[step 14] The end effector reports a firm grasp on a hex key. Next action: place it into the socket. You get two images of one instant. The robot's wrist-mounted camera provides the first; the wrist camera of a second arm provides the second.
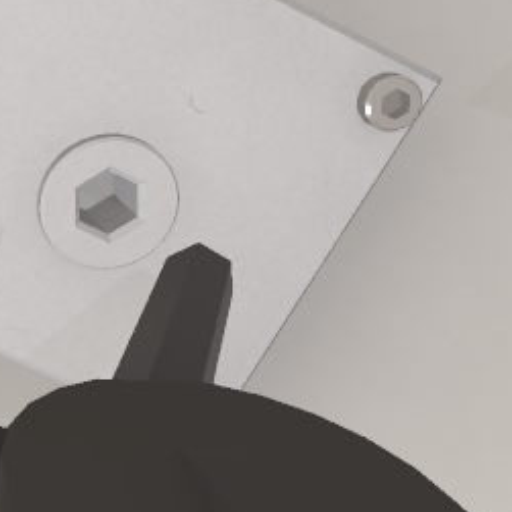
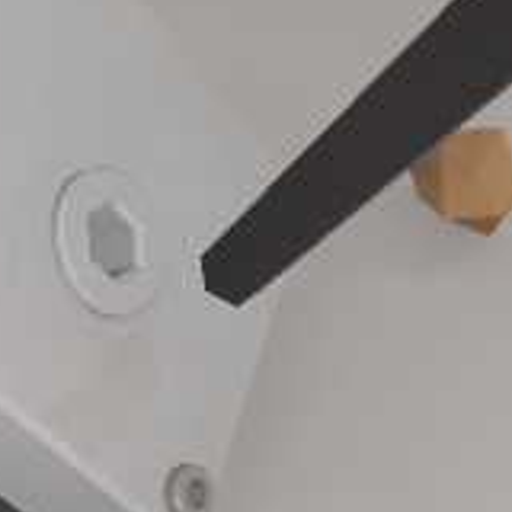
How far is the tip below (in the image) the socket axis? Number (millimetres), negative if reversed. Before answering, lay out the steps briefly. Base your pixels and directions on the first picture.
Tip at (199,274), socket at (110,204)
Gap along the axis ≈ 10.8 mm
Pushed straight in, it lands at (162,238)
Its miss has a component of 34.4 px toward the bottom of the picture
Scale that way ≈ 7.81 px/mm
Offset = 34.4 / 7.81 = 4.4 mm
Answer: 4.4
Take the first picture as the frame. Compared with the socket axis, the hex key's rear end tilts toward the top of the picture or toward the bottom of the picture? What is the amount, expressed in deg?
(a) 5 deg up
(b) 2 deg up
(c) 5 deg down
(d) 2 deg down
a
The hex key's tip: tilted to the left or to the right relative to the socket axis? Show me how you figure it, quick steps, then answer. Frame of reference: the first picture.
Tip at (199,274)
30 mm back along its center line: (169,367)
If it were straight, that would be at (349,418)
The difference has a component of 163.2 px to the left
At about 11.48 px/mm, that's 163.2 / 11.48 = 14.2 mm
Its rear end leans asin(14.2 / 30) = 28° that way, so its tip points to the right
Answer: Right
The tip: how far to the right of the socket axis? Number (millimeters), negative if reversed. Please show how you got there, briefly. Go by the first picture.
Tip at (199,274), socket at (110,204)
Gap along the axis ≈ 10.8 mm
Pushed straight in, it lands at (162,238)
Its miss has a component of 54.2 px to the right
Scale that way ≈ 8.19 px/mm
Offset = 54.2 / 8.19 = 6.6 mm
Answer: 6.6
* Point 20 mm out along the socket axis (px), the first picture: (178,271)
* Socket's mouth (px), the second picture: (117,241)
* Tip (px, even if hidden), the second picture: (229,274)
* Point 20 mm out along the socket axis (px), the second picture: (259,202)
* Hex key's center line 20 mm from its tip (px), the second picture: (310,201)
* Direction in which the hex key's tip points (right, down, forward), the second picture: [-0.32, 0.28, 0.90]
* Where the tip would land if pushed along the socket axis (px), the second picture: (157,291)
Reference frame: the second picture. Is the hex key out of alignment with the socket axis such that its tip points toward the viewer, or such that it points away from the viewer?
Away
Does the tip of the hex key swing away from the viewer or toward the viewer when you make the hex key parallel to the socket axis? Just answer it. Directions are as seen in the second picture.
Toward
